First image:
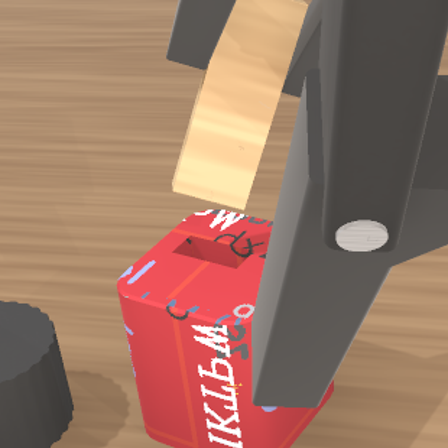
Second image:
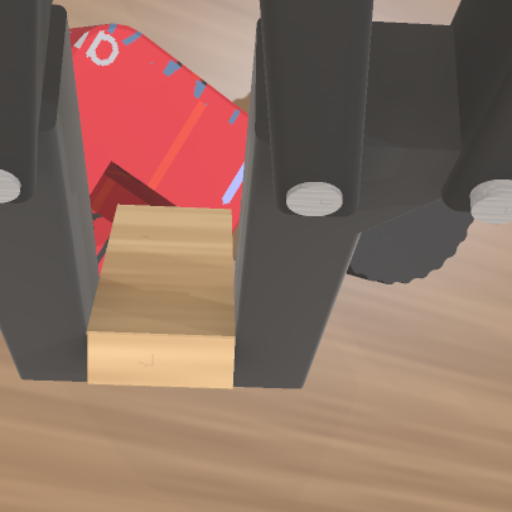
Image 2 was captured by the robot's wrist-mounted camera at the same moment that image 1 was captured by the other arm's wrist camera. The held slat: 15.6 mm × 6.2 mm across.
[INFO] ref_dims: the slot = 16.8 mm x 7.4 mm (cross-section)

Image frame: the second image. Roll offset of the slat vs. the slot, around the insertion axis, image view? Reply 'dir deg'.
ccw 35

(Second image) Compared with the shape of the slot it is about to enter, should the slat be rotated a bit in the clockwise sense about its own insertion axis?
Yes

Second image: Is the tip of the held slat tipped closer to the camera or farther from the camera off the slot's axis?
farther
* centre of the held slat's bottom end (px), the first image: (207, 197)
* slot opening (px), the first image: (212, 251)
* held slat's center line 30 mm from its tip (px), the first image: (249, 58)
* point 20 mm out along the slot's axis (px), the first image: (202, 170)
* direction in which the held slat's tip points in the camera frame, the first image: [-0.28, 0.88, 0.38]
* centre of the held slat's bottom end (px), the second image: (174, 227)
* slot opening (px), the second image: (143, 213)
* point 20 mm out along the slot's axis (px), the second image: (195, 228)
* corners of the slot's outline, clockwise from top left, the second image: (111, 160), (200, 222), (174, 264), (84, 204)
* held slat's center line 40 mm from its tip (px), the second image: (162, 347)
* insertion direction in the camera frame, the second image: [-0.44, -0.17, 0.88]
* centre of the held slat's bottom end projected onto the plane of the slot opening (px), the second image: (140, 218)
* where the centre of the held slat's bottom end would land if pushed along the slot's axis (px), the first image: (214, 249)
